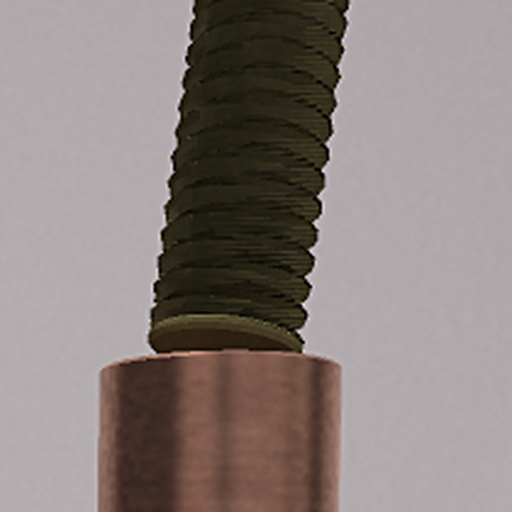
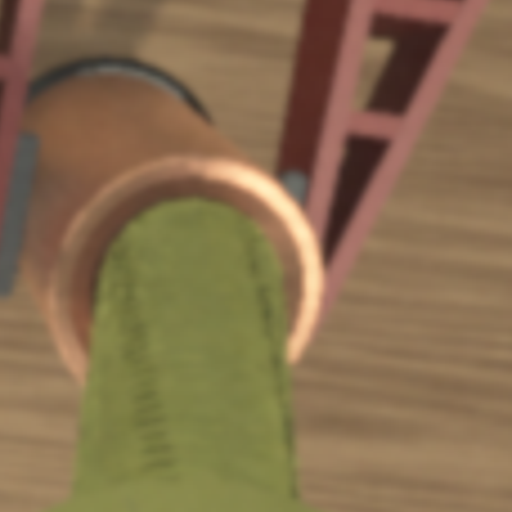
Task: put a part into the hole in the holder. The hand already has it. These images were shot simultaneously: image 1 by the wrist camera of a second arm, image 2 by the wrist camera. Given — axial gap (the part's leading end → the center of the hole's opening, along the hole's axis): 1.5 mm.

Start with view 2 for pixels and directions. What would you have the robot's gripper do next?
Tilt the part's rear end 9° right and 6° up in the image, pivoting on its tip. Move the part 1.1 mm down in the image. Then push it straight in.
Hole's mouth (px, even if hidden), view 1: (218, 368)
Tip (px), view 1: (222, 351)
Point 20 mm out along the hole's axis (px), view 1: (221, 170)
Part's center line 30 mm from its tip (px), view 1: (261, 71)
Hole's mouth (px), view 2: (187, 293)
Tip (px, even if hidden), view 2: (190, 283)
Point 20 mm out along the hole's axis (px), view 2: (226, 343)
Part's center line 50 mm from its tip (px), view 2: (183, 497)
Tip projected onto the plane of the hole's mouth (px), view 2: (187, 280)
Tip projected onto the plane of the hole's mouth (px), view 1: (222, 366)

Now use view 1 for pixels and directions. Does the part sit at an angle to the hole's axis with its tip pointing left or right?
Left
